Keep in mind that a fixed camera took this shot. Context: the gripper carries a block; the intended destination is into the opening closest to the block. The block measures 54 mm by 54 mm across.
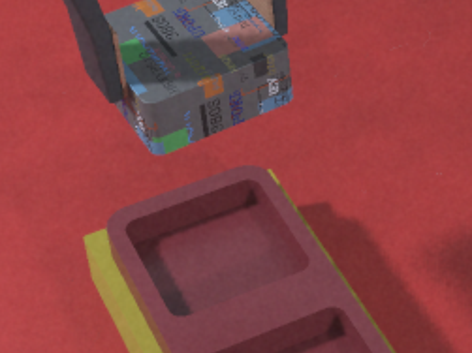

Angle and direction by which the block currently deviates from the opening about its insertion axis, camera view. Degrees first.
4° counterclockwise
